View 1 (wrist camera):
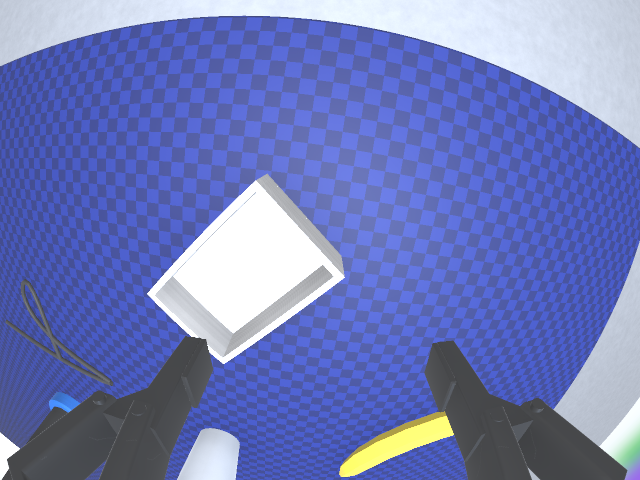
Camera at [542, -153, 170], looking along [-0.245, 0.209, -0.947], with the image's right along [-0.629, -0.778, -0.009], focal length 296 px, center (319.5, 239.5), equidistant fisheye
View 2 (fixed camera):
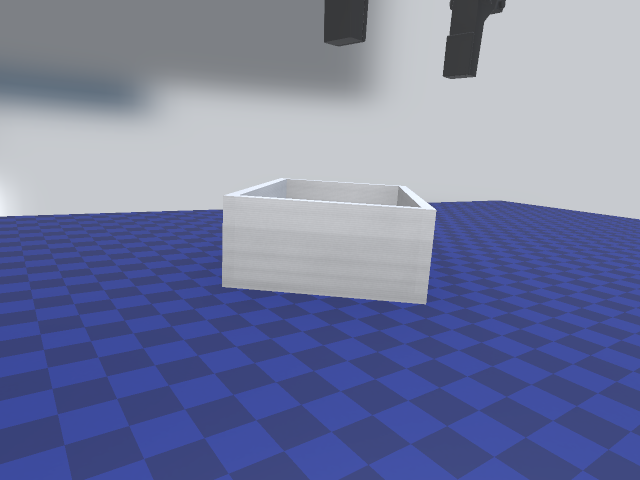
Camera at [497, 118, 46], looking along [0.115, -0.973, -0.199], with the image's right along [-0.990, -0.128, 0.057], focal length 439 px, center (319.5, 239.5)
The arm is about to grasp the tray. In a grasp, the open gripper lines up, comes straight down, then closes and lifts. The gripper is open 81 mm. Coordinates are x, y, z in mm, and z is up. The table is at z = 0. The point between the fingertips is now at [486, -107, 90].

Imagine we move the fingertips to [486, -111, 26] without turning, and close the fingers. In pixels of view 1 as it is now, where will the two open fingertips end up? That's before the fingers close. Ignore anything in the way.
[252, 274] and [399, 276]

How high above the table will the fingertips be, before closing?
26 mm

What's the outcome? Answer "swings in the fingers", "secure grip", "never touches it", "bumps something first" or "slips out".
secure grip
